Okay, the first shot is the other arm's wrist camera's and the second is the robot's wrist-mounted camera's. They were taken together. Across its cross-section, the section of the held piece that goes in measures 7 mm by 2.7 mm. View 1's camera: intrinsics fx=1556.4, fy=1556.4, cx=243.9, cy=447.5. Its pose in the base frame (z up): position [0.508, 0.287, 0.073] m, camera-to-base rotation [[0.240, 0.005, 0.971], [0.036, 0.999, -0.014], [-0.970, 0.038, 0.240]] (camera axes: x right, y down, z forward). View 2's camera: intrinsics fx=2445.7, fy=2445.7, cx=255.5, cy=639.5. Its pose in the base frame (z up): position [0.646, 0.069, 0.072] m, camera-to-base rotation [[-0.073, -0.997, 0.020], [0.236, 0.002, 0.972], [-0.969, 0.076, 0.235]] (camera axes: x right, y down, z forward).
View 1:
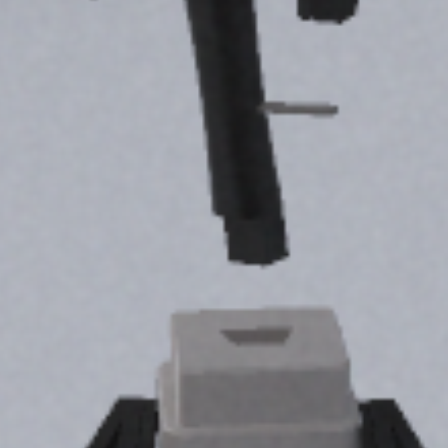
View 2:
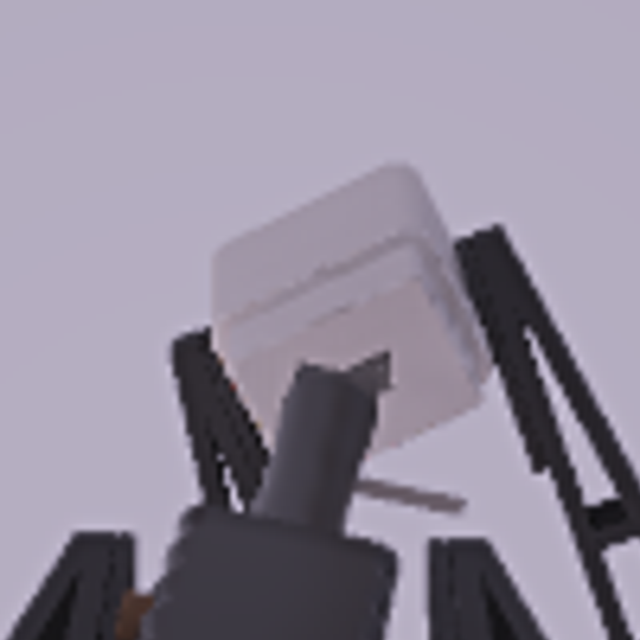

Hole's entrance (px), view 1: (258, 336)
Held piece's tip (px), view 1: (254, 259)
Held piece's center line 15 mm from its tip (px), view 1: (236, 123)
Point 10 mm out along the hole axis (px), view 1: (260, 251)
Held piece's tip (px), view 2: (338, 384)
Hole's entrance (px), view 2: (356, 385)
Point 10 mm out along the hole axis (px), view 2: (361, 436)
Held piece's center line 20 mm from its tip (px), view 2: (307, 492)
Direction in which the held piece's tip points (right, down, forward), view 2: [0.15, -0.49, 0.86]
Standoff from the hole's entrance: 7.2 mm
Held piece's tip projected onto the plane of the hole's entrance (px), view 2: (334, 348)
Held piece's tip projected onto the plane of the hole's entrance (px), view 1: (253, 319)

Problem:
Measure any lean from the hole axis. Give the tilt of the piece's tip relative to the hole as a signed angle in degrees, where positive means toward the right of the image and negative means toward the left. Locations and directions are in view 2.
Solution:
+9°

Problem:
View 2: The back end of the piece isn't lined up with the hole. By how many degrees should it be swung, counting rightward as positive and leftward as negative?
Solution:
+9°

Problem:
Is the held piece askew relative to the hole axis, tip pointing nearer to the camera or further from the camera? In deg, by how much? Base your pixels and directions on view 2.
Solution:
1° further

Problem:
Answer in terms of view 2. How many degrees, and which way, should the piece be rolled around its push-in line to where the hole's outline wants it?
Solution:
36° counterclockwise.

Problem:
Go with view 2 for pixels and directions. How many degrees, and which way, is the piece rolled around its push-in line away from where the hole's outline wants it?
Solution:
36° clockwise.

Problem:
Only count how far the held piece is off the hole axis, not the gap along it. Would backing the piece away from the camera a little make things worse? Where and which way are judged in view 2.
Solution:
No

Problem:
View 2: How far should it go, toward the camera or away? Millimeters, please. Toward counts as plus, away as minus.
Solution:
-3.6 mm

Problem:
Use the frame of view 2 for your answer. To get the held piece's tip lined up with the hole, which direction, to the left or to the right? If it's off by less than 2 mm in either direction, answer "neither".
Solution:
neither
